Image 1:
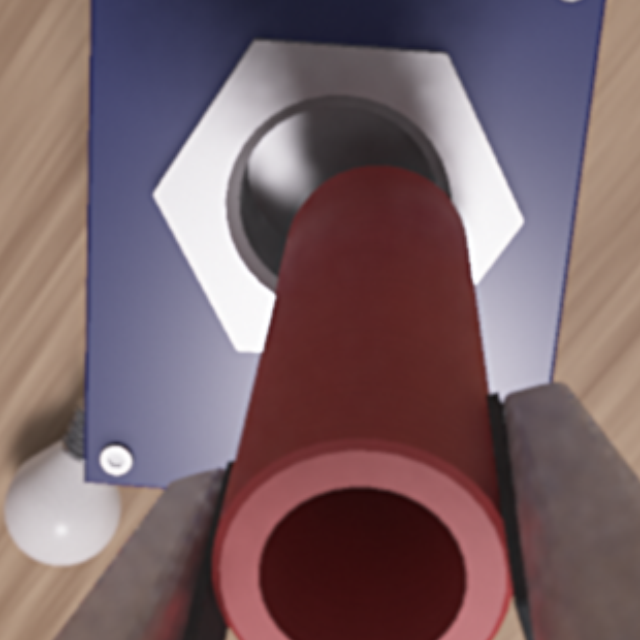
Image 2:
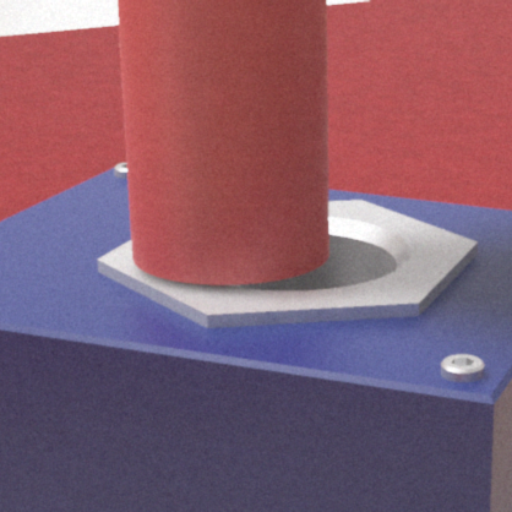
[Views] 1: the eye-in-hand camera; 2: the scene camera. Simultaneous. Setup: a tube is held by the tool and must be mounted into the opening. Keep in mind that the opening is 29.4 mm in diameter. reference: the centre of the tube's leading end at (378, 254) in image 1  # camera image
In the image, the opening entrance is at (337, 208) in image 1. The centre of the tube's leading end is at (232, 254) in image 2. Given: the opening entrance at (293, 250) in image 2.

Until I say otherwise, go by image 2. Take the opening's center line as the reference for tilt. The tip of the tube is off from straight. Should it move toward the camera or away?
away

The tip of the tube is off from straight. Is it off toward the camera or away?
toward

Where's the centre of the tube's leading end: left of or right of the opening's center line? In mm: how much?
8.6 mm left

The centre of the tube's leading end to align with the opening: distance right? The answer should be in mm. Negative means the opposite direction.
+8.6

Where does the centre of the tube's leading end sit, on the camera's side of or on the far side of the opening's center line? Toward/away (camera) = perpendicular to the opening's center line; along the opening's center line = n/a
camera's side

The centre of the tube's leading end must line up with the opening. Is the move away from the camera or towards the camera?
away
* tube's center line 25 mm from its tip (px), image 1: (375, 315)
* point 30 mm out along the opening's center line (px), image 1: (335, 273)
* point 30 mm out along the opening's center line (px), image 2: (289, 39)
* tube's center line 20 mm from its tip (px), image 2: (227, 112)
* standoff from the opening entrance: 0.6 mm
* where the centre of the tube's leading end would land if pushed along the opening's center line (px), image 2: (232, 258)
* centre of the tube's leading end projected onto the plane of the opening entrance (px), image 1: (377, 253)

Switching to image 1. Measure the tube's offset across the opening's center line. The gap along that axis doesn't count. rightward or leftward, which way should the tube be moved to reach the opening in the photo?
leftward

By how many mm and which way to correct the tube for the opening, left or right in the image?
5.8 mm left

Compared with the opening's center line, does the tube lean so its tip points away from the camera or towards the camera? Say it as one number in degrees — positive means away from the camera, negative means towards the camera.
-1
